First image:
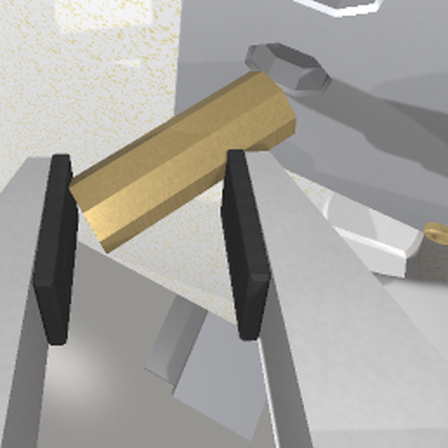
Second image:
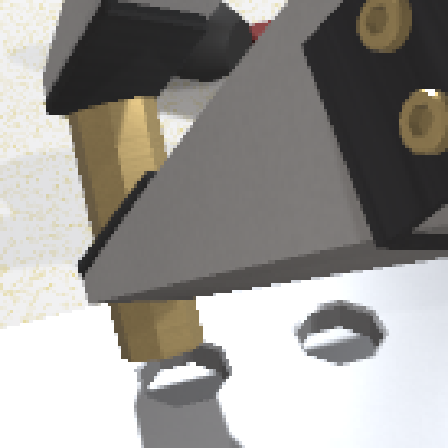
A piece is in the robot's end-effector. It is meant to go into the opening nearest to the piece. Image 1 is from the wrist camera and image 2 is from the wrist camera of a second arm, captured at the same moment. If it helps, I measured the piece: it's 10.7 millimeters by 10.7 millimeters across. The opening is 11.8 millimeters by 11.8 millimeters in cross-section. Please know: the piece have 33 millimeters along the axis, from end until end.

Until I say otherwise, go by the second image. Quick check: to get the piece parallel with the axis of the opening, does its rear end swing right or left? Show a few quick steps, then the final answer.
Tip at (163, 349)
30 mm back along its center line: (115, 127)
If it were straight, that would be at (136, 154)
The difference has a component of 21.0 px left
At about 8.28 px/mm, that's 21.0 / 8.28 = 2.5 mm
Its rear end leans asin(2.5 / 30) = 5° that way, so its tip points right
Answer: Right
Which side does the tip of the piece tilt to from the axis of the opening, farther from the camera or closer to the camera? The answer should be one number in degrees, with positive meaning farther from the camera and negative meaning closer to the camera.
-31
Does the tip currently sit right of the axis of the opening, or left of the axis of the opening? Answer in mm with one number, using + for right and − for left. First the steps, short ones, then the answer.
Tip at (163, 349), opening at (183, 370)
Gap along the axis ≈ 4.6 mm
Pushed straight in, it lands at (166, 373)
Its miss has a component of 16.8 px left
Scale that way ≈ 7.2 px/mm
Offset = 16.8 / 7.2 = 2.3 mm
Answer: -2.3
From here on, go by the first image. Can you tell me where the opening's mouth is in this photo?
(286, 71)
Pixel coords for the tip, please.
(272, 101)
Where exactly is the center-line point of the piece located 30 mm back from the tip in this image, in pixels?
(102, 206)
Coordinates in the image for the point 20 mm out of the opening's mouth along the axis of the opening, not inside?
(235, 186)
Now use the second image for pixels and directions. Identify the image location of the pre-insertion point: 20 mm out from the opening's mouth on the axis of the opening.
(168, 254)
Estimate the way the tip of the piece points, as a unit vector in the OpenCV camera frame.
[0.17, 0.94, 0.29]
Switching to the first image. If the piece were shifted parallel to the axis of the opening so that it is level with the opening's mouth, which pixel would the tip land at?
(282, 77)
